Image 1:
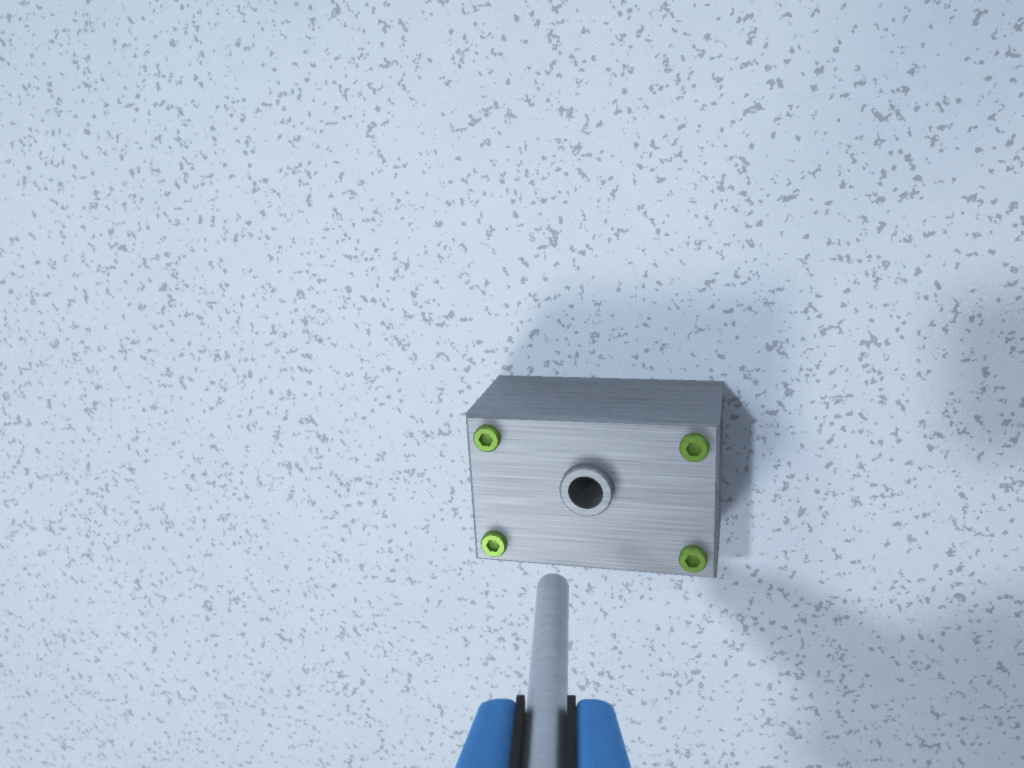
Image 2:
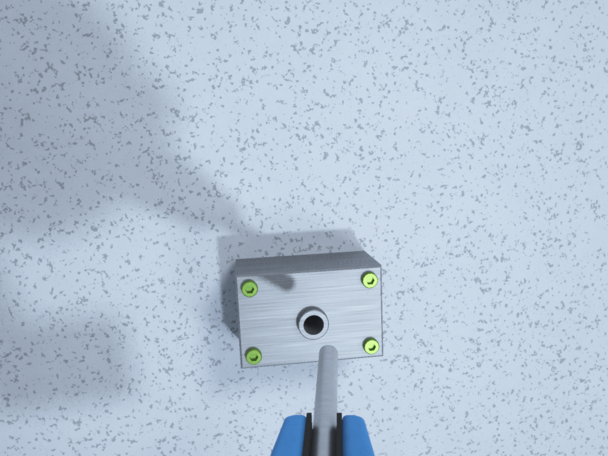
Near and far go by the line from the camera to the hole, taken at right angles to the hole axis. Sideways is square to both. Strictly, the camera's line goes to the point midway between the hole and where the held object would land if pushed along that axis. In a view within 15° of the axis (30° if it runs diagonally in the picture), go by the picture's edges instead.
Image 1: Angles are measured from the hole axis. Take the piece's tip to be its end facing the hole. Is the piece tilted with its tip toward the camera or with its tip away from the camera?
It's tilted 8° with its tip away from the camera.
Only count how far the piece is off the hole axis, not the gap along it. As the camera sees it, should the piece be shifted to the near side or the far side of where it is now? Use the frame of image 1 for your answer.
the near side
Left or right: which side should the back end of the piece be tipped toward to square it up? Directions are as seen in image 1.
Left
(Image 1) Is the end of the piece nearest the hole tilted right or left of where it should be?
left
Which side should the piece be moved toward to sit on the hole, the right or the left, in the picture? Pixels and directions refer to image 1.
left
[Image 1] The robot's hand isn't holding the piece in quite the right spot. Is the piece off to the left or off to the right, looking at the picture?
It's off to the right.
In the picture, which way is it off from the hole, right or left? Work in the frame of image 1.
right
